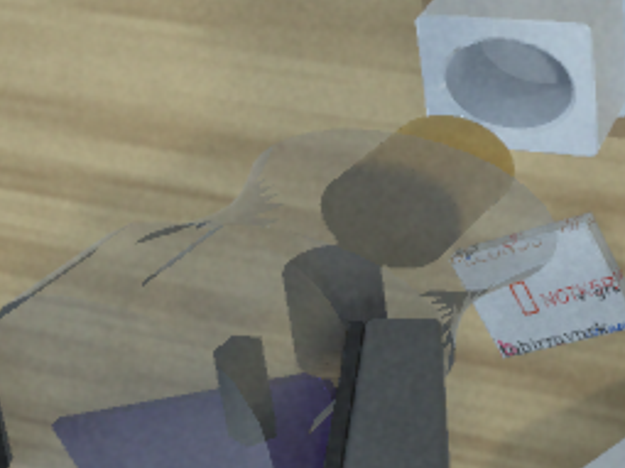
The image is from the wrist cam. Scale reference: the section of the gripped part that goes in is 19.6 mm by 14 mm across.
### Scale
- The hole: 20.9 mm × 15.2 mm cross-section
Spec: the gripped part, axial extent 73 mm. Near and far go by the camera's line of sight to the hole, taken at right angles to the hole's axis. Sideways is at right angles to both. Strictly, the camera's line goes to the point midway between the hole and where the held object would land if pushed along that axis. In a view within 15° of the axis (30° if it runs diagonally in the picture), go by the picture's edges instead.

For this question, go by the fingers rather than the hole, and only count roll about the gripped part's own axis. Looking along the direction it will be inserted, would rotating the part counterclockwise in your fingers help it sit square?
No

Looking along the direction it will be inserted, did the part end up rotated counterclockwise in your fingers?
Yes

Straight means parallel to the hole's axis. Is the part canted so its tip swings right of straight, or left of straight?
Right

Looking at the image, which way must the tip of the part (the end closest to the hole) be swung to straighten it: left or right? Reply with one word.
left

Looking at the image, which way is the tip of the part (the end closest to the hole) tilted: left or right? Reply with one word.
right
